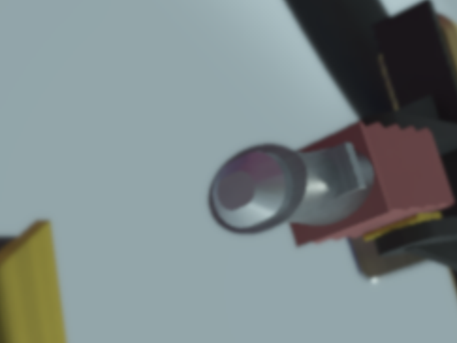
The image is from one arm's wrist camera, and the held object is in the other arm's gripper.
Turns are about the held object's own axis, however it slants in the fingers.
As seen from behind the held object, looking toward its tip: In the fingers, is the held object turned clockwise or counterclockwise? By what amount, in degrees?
0°
